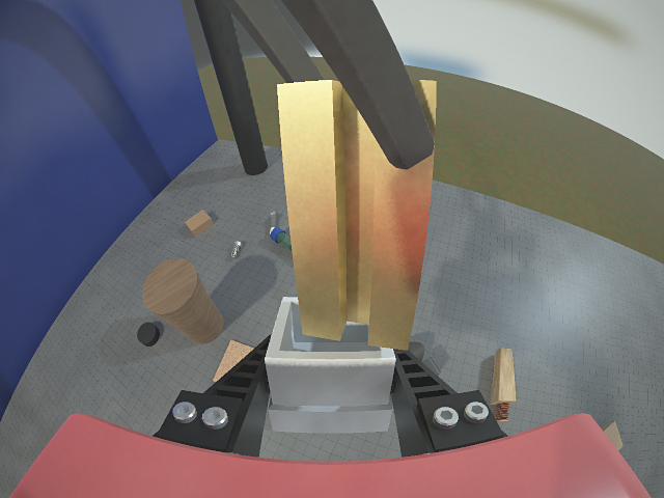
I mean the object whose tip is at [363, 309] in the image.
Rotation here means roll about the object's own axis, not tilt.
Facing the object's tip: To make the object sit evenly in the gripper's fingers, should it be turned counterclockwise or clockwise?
clockwise
